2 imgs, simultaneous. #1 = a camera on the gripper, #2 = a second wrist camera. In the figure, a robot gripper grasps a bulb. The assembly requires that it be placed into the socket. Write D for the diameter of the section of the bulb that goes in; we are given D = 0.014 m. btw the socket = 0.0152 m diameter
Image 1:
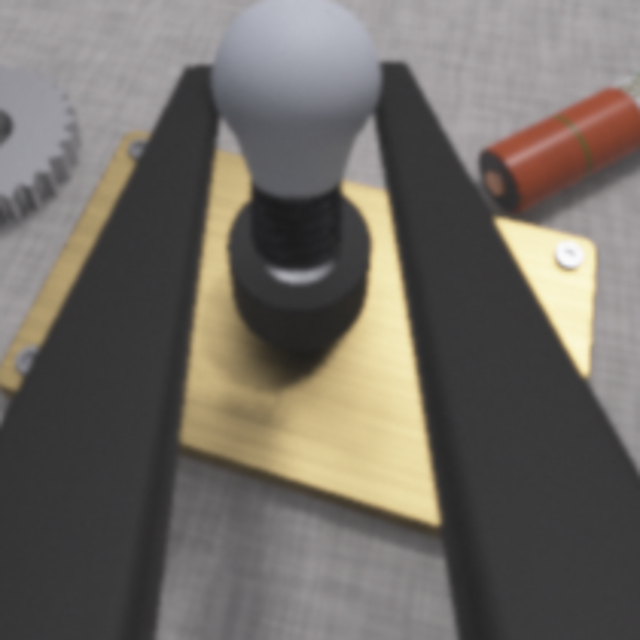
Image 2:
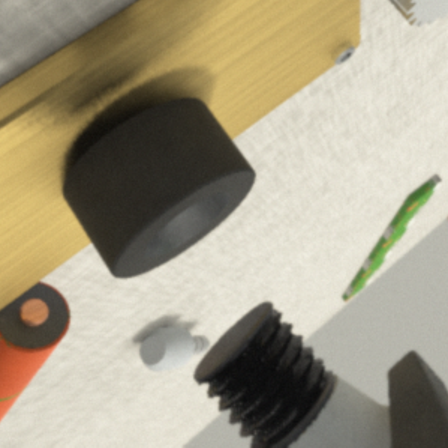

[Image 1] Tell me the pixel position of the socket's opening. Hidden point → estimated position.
(299, 241)
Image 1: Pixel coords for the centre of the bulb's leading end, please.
(296, 242)
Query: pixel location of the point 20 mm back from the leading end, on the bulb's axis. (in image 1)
(296, 130)
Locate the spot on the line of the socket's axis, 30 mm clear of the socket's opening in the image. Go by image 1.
(297, 138)
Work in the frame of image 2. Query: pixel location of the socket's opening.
(188, 224)
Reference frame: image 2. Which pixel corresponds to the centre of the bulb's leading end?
(231, 337)
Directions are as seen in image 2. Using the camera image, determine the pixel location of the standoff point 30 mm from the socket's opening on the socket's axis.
(302, 391)
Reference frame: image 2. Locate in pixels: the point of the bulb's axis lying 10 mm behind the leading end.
(279, 393)
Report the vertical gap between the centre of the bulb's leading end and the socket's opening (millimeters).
19
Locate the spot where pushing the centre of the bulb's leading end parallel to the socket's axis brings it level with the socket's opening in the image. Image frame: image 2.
(156, 223)
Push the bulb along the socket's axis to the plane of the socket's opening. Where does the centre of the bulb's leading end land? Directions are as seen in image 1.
(297, 302)
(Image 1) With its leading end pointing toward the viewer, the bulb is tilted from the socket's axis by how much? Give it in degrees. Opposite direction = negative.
19
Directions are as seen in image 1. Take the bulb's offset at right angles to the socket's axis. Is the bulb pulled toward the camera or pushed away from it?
pulled
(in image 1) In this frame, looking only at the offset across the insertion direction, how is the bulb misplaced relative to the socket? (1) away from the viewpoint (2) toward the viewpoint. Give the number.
2
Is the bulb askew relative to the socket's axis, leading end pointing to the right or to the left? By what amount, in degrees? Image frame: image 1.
1° left
